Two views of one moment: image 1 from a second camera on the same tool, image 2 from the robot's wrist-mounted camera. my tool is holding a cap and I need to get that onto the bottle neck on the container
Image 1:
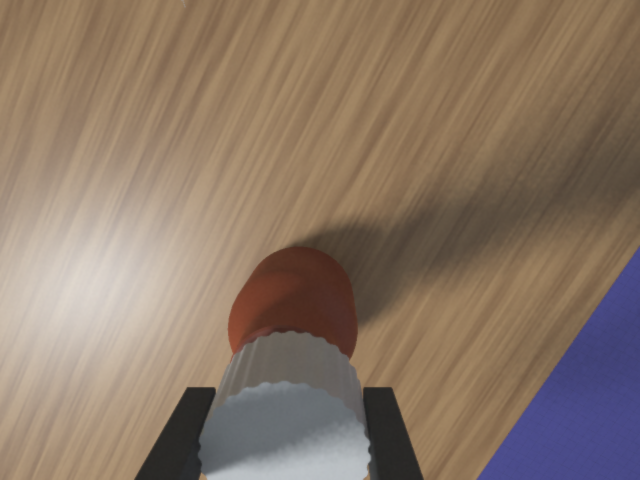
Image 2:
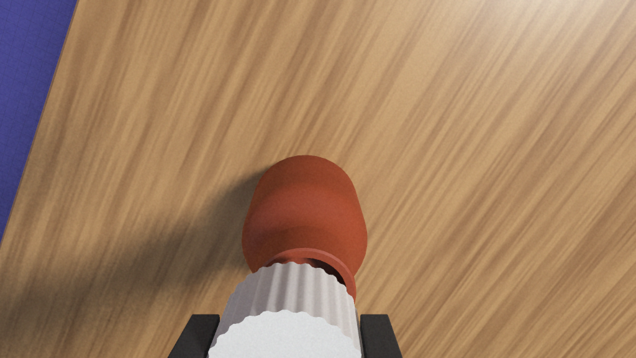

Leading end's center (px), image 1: (291, 394)
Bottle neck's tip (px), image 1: (282, 377)
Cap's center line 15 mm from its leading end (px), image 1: (287, 424)
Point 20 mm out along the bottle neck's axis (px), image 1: (275, 408)
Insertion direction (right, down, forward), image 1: [0.03, -0.20, 0.98]
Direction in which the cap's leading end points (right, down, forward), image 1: [0.00, -0.26, 0.97]
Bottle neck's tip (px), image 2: (304, 295)
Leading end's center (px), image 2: (291, 322)
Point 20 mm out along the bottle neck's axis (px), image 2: (303, 330)
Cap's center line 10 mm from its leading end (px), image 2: (289, 340)
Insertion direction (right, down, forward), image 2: [-0.03, -0.33, 0.95]
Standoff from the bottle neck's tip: 1.41 cm
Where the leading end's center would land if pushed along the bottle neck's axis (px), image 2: (292, 298)
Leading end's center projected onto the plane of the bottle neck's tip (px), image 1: (294, 374)
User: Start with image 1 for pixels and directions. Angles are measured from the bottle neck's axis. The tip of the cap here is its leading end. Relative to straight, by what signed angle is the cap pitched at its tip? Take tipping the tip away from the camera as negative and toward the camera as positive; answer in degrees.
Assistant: +4°
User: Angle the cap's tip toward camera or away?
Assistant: away
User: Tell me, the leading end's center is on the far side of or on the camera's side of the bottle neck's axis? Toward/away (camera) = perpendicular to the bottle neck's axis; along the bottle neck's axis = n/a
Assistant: Camera's side
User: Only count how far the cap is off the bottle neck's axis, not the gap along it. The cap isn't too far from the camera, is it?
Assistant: No, it isn't.
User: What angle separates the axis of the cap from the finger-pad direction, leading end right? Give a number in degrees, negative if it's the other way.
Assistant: 0
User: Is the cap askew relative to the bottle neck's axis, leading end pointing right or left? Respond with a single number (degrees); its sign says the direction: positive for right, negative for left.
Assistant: -2
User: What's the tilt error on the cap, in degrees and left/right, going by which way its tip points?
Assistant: 2° left
